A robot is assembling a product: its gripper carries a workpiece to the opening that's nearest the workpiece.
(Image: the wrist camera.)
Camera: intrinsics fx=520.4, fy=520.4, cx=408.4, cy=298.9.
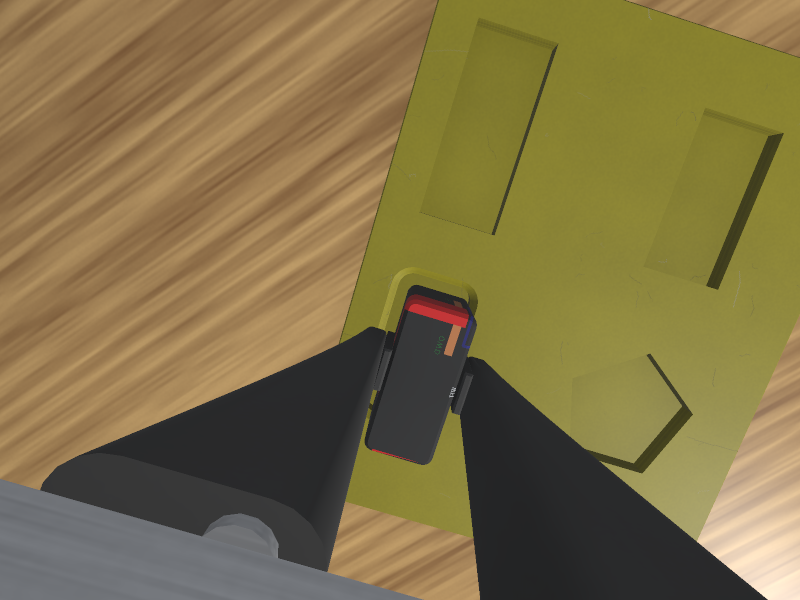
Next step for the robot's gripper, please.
It's lined up and straight, so guide it straight in.
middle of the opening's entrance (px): (416, 352)
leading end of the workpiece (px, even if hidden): (419, 356)
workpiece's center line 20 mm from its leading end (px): (419, 379)
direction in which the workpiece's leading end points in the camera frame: [0.02, -0.18, 0.98]
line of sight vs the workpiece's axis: 17°
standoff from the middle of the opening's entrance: 1 mm
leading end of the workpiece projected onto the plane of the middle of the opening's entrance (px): (419, 355)
